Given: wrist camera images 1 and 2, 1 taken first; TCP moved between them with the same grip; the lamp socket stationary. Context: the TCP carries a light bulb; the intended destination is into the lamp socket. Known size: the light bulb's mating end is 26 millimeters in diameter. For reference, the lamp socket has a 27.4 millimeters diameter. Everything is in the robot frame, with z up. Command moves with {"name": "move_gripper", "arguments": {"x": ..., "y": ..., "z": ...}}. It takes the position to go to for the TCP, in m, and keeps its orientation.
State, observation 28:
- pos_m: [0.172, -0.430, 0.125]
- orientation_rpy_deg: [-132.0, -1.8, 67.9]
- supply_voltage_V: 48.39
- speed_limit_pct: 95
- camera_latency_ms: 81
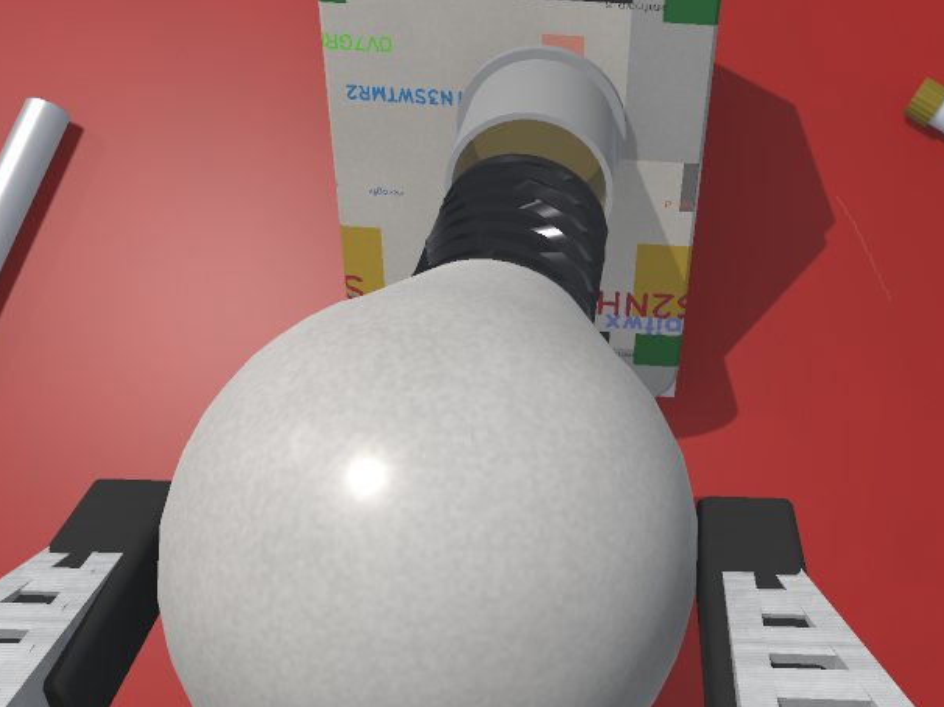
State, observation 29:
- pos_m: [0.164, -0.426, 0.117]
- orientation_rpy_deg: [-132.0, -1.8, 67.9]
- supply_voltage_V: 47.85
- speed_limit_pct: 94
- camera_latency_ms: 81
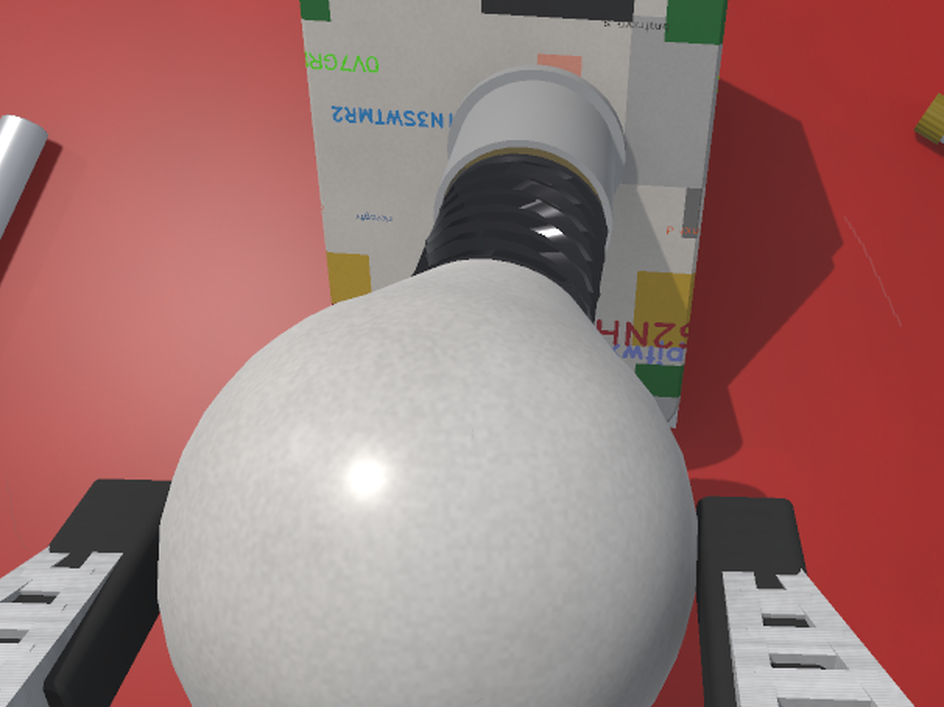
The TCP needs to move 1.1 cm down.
{"name": "move_gripper", "arguments": {"x": 0.164, "y": -0.426, "z": 0.106}}
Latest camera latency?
81 ms
